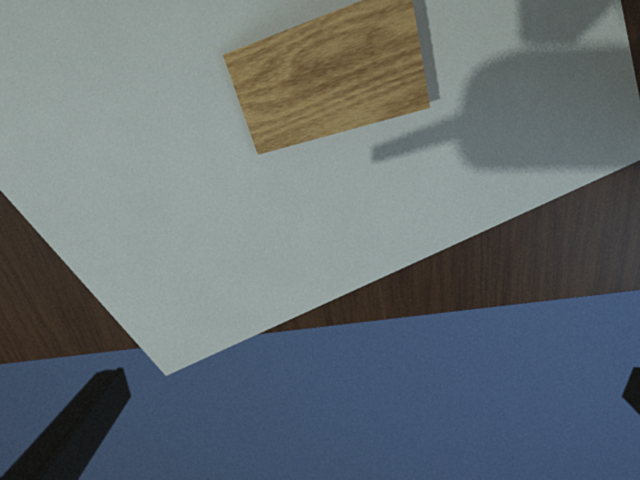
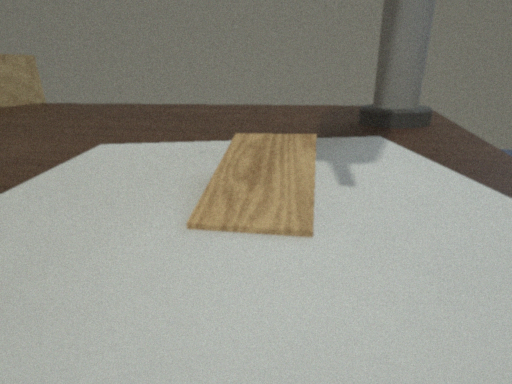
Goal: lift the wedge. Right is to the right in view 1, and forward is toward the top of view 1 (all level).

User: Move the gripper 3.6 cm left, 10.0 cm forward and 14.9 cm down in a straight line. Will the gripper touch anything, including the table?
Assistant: Yes
